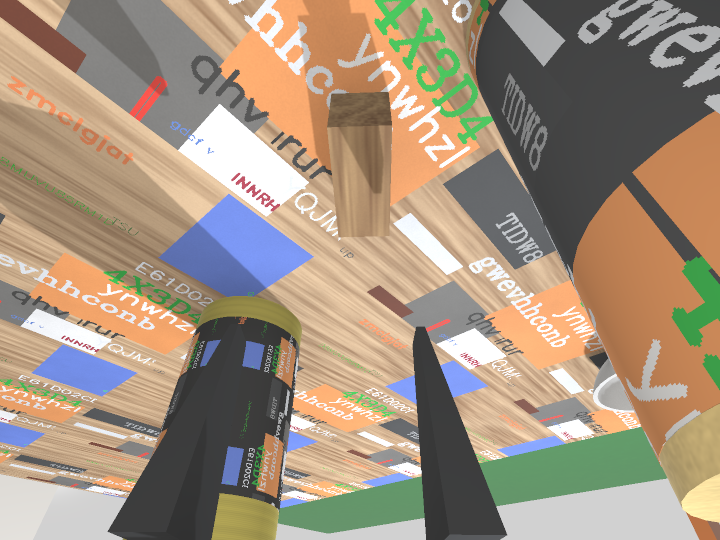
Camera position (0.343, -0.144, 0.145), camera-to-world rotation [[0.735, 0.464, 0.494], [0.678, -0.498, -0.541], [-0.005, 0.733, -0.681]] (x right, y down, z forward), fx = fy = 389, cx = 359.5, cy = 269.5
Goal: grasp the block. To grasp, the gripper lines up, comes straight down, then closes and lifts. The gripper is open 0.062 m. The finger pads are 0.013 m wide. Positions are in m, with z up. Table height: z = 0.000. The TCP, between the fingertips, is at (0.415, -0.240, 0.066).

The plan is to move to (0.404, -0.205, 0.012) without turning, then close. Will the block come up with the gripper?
Yes.
